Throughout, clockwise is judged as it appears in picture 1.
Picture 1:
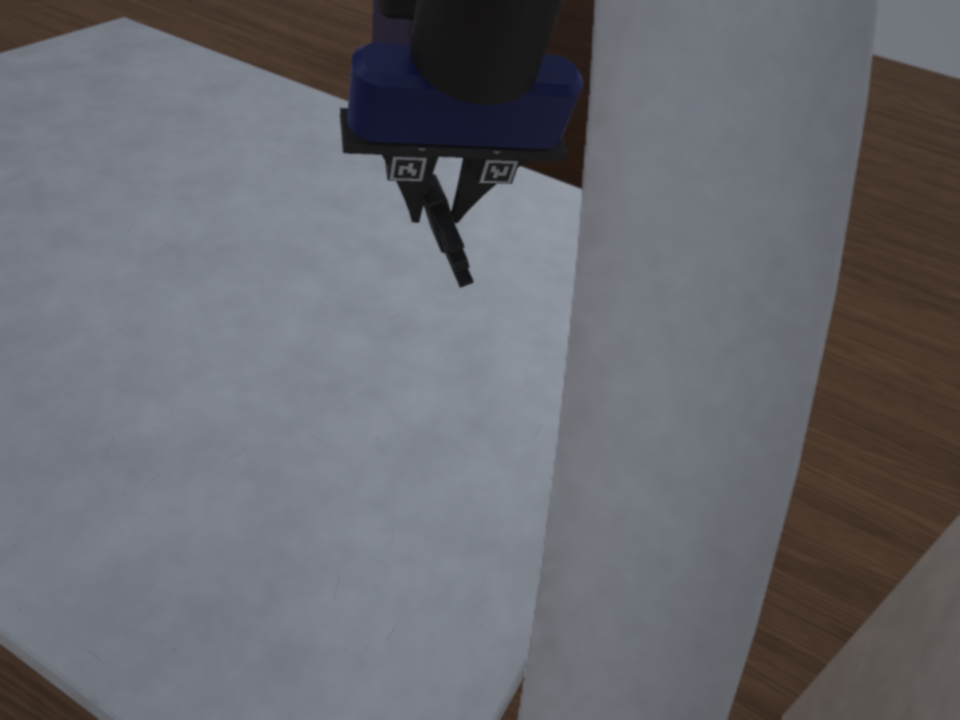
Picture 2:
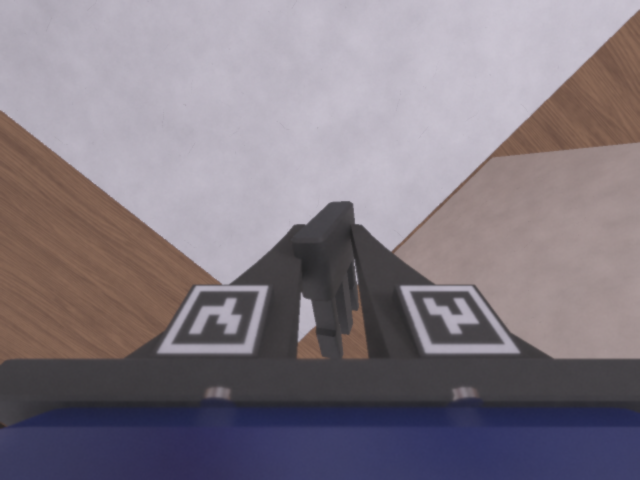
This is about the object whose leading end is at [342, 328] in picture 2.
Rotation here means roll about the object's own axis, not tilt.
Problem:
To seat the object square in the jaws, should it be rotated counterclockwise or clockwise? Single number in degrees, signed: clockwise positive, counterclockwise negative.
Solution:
+20
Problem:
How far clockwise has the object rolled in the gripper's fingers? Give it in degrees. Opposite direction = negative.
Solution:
-20
